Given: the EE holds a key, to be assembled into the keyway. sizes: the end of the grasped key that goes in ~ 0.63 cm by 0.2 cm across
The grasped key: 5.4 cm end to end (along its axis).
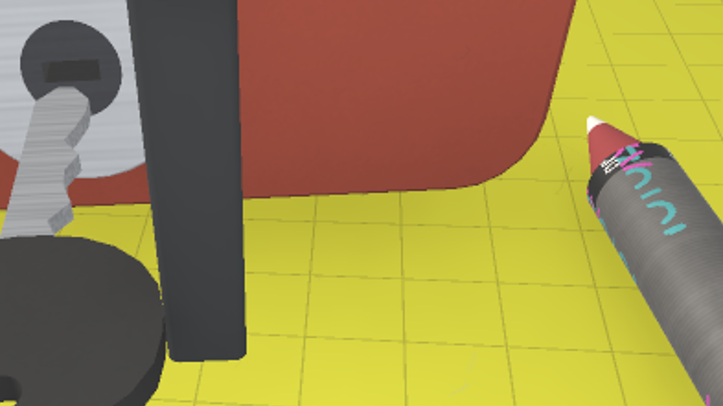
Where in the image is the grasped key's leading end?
[66, 95]

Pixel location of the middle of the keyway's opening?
[71, 71]

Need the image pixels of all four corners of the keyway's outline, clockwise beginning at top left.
[40, 62], [98, 58], [101, 79], [45, 82]

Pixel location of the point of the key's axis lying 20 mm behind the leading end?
[46, 193]

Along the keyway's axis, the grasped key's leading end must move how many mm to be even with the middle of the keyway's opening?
6.3 mm

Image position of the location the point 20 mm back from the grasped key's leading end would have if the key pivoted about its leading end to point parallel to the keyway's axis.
[45, 193]

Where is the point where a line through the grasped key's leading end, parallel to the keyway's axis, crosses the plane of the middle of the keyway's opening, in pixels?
[72, 69]

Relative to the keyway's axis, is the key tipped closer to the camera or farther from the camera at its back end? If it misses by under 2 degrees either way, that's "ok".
ok

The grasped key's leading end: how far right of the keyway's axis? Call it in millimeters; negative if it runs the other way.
0.1
